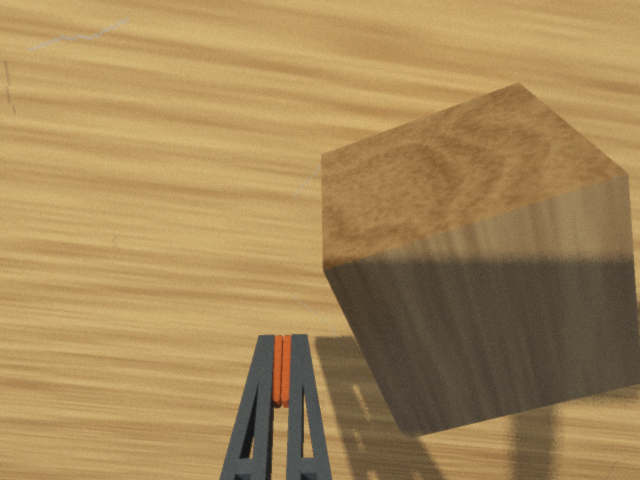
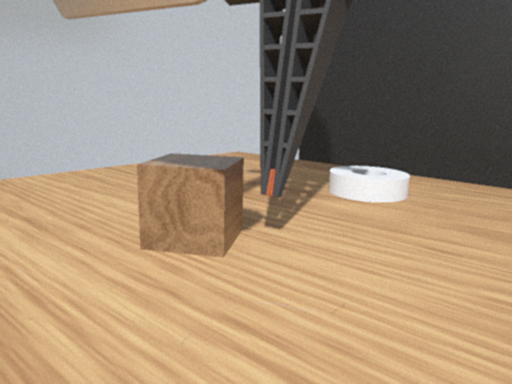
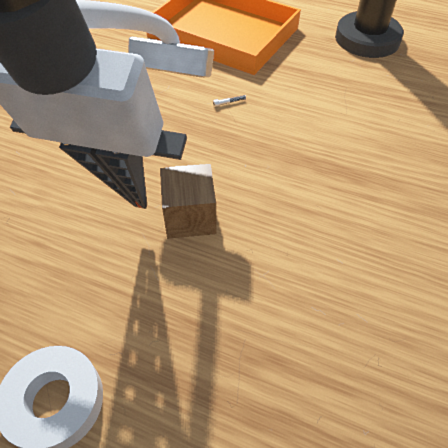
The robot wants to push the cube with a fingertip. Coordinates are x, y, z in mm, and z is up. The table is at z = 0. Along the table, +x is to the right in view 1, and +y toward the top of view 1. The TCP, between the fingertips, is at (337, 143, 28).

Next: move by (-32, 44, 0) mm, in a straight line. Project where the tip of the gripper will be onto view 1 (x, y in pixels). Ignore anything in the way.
(95, 157)

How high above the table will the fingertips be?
28 mm

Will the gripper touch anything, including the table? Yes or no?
No
